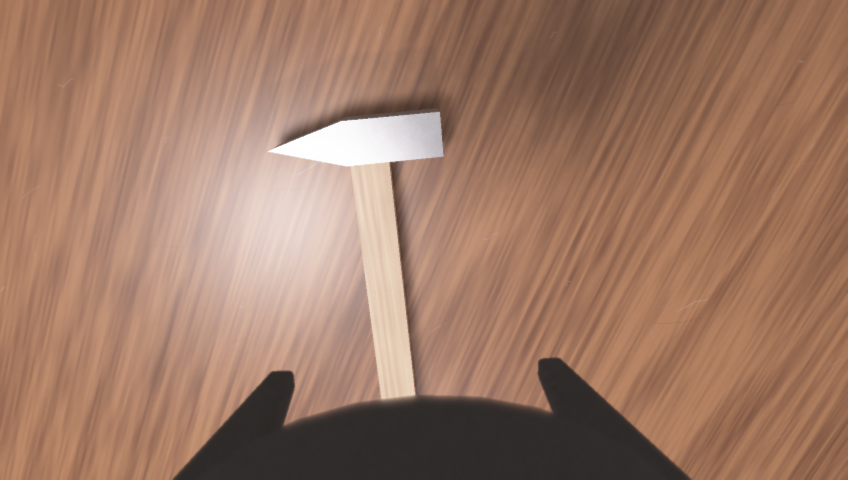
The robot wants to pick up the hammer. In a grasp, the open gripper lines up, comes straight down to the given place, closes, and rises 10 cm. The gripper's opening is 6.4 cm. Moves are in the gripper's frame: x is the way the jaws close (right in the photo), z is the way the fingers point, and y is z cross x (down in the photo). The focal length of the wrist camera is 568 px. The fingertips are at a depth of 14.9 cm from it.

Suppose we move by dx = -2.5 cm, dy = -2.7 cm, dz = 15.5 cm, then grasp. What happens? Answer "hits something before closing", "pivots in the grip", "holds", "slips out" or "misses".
holds

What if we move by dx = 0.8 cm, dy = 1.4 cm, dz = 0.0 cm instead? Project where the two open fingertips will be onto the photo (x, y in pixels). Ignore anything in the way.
[329, 424] and [564, 412]

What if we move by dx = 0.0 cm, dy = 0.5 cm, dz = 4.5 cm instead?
[319, 320] and [507, 312]
